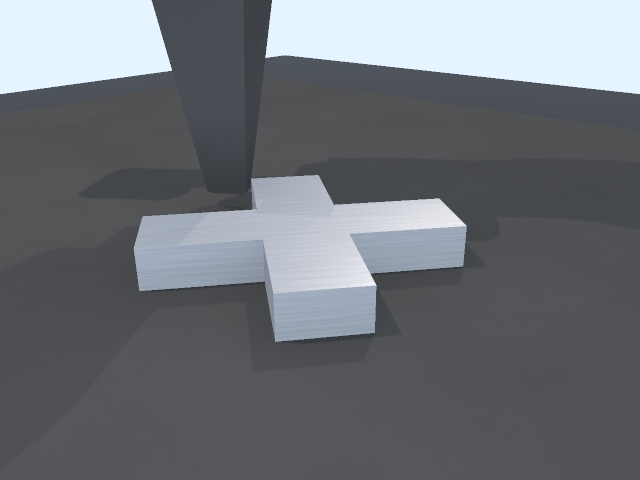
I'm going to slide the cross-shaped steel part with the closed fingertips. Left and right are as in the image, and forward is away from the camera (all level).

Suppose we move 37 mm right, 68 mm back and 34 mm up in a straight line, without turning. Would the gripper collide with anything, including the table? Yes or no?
Yes
